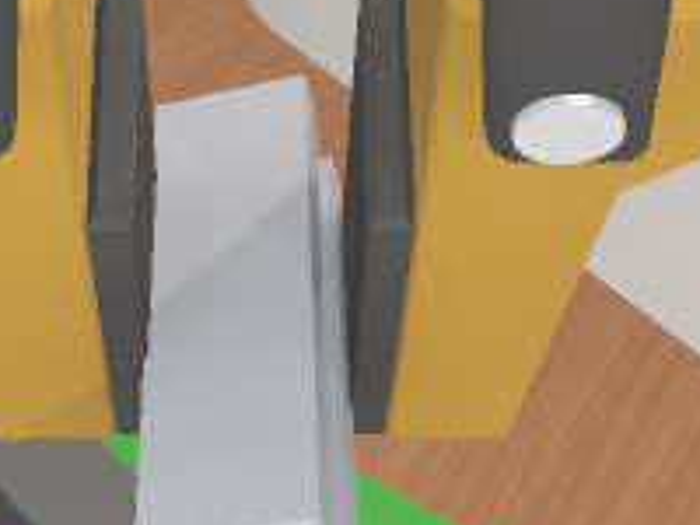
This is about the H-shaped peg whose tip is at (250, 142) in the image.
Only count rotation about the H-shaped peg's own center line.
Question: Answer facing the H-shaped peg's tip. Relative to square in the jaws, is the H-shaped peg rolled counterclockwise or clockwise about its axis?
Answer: clockwise
